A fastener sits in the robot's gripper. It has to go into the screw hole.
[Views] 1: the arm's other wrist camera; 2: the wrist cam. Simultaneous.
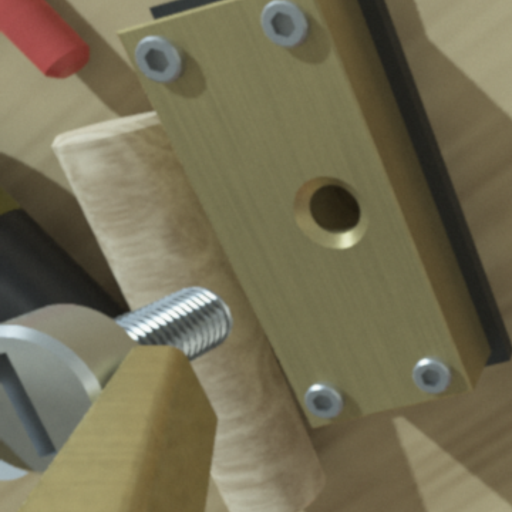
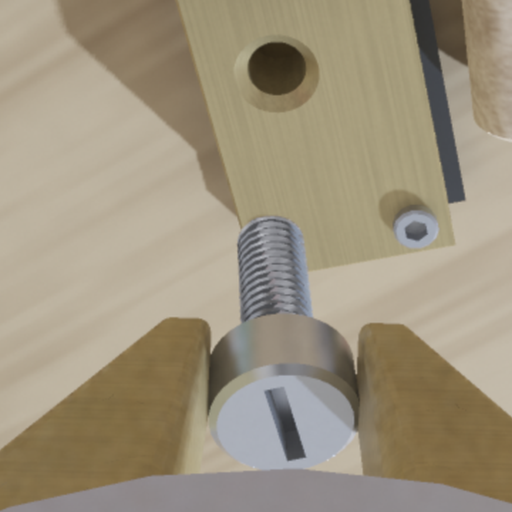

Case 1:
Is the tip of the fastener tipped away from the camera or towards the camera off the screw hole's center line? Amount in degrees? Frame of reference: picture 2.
6° towards
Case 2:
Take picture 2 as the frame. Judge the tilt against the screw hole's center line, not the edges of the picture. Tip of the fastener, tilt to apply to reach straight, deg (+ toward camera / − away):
-6°
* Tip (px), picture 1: (203, 316)
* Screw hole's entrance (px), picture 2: (276, 74)
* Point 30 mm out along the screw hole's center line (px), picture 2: (272, 177)
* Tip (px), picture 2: (270, 240)
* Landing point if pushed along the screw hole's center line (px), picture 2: (276, 73)
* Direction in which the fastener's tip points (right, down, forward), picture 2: [-0.06, -0.59, 0.80]
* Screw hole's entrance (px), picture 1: (331, 213)
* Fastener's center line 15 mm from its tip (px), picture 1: (123, 356)
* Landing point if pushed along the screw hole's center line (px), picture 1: (330, 213)
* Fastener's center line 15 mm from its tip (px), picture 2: (277, 327)
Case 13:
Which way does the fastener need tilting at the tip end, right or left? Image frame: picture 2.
Right
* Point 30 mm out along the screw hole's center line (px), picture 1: (254, 274)
